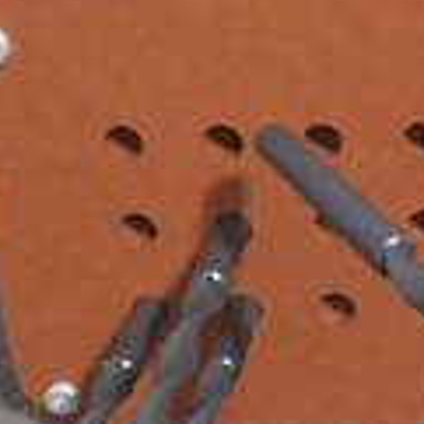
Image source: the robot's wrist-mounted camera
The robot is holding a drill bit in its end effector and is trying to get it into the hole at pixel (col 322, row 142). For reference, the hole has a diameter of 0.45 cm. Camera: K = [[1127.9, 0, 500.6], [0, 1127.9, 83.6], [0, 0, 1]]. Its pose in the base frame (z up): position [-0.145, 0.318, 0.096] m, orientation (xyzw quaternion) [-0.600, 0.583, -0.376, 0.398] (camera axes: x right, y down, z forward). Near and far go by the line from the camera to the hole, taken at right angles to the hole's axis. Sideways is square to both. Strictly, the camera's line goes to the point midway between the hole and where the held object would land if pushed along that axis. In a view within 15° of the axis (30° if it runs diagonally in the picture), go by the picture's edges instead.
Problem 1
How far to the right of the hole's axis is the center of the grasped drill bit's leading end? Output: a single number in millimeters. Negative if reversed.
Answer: -5.1
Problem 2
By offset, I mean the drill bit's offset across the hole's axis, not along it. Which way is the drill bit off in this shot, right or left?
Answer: It's off to the left.
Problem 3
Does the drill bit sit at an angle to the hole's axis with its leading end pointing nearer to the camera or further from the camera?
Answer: further
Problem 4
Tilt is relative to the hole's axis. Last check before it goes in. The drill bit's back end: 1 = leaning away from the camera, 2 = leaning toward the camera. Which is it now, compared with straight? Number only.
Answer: 2
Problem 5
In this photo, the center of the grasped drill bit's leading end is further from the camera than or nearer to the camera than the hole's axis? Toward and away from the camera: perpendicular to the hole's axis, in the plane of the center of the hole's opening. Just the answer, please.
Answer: nearer
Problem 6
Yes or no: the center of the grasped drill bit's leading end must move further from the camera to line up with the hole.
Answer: yes
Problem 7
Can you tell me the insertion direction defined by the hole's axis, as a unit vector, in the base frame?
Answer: [1.00, 0.04, 0.00]
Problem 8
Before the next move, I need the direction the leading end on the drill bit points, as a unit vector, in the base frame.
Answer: [0.82, 0.58, 0.00]
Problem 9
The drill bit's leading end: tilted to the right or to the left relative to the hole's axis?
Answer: left
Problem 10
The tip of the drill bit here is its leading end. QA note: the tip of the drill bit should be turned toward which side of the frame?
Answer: Right
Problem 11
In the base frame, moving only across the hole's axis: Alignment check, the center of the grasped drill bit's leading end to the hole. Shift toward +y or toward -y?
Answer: -y
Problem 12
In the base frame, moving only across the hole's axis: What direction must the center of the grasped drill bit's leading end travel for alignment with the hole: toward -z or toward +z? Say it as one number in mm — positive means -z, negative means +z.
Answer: 4.5
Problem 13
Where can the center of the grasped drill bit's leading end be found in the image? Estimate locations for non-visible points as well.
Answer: (271, 139)
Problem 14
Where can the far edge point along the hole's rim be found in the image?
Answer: (315, 158)
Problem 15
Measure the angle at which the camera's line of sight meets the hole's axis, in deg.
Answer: 27.9°
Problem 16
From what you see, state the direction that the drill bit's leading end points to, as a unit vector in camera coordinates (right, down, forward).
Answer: [-0.55, -0.33, 0.77]
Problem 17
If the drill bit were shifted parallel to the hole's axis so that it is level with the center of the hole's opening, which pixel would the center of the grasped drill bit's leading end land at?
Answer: (285, 106)
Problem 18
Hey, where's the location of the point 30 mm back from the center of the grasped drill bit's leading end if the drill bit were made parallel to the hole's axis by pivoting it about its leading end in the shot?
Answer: (200, 309)
